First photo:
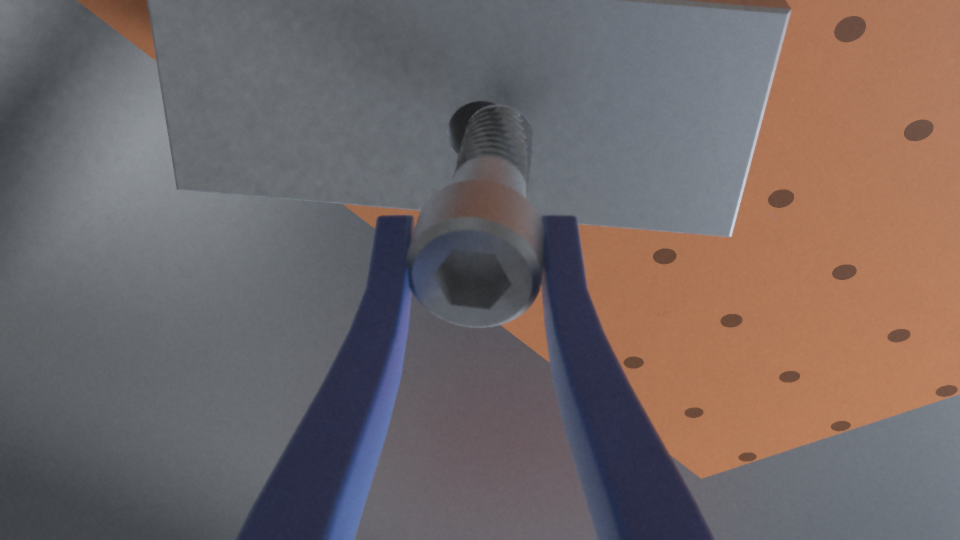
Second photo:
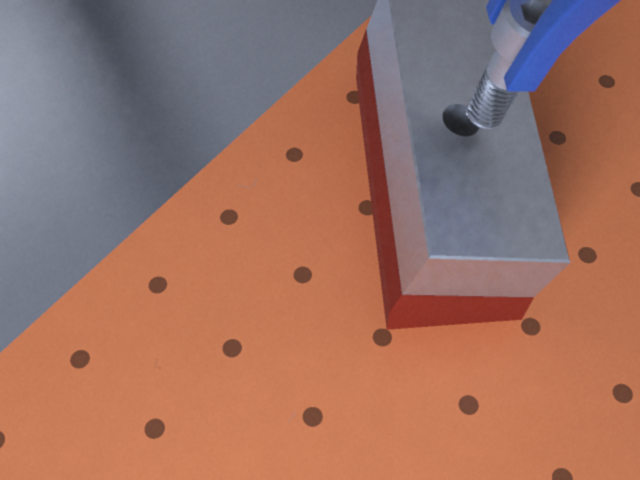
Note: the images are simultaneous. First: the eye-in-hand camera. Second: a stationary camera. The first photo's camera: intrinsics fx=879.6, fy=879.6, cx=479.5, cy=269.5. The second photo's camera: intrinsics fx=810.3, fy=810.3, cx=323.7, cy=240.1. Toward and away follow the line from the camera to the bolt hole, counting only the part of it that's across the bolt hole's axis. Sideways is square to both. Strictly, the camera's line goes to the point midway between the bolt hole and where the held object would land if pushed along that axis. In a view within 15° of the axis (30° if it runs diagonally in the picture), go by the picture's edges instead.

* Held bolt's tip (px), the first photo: (499,134)
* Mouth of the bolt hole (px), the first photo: (482,133)
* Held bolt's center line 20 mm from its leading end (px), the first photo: (487,195)
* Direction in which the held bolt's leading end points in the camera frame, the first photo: [0.11, -0.59, 0.80]
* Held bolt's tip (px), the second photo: (483,114)
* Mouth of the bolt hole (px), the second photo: (461,120)
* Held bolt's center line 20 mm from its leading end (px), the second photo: (508,70)
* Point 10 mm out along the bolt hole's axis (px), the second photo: (473,100)
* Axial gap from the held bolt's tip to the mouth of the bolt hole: 7.7 mm
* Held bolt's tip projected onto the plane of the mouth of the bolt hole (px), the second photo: (474,129)
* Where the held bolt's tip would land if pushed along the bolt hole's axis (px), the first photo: (501,115)
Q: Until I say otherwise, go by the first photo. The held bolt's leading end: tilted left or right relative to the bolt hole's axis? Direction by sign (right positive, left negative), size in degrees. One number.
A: 2
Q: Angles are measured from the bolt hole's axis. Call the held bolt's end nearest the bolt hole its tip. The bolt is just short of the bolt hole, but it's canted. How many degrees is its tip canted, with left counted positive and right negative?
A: -2°
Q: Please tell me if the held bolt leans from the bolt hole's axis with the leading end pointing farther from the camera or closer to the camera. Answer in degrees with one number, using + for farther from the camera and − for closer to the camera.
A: -2
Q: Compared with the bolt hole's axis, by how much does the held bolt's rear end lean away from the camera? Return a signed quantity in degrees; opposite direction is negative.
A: 2
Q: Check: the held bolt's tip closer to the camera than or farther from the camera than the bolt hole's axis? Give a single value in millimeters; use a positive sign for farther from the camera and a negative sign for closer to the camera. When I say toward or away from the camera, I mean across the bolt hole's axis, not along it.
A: -4.0
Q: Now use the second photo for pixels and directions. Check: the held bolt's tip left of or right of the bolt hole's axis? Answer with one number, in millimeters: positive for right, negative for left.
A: 5.0
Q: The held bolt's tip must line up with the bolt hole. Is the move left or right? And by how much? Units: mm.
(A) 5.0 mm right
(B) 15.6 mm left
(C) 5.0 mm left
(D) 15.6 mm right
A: C
